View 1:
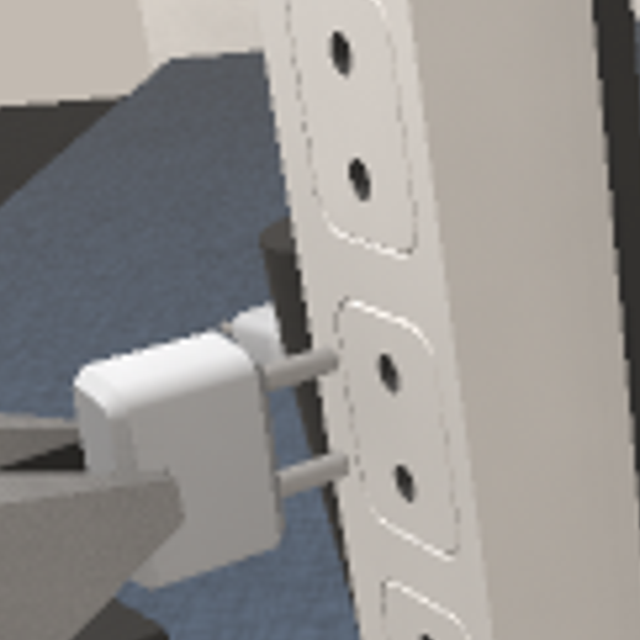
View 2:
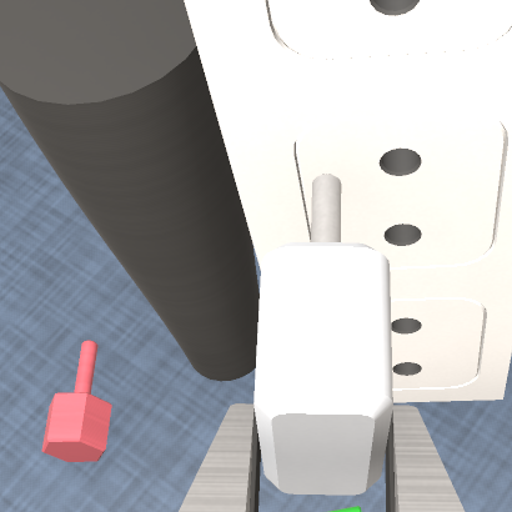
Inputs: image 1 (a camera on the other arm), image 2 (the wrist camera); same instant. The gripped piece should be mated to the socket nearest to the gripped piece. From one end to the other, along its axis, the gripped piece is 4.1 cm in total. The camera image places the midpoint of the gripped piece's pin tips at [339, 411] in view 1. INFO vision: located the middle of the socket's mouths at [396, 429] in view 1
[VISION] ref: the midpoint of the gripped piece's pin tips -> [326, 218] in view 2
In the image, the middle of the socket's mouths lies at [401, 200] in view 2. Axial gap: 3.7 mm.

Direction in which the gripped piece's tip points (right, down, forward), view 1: [0.79, -0.31, 0.53]
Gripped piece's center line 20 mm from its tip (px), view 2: [324, 326]
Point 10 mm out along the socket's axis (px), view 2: [403, 251]
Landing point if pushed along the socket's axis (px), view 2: [326, 200]
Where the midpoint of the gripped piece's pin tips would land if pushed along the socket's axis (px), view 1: [359, 405]
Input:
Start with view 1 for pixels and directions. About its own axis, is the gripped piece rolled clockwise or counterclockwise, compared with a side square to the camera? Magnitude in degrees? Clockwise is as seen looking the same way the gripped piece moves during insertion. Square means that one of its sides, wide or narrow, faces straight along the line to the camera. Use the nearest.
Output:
27 degrees clockwise
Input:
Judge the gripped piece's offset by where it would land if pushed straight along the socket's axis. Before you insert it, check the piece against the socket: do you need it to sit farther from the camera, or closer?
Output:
Closer
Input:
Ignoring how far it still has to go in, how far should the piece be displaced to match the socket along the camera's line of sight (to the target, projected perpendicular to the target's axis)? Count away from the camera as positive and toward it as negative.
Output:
-10.9 mm
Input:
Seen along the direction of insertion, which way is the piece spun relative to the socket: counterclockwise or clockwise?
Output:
It's spun clockwise.
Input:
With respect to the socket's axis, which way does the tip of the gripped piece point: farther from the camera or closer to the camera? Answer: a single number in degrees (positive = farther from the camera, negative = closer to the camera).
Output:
0
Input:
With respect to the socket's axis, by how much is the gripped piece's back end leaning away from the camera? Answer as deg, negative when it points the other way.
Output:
0
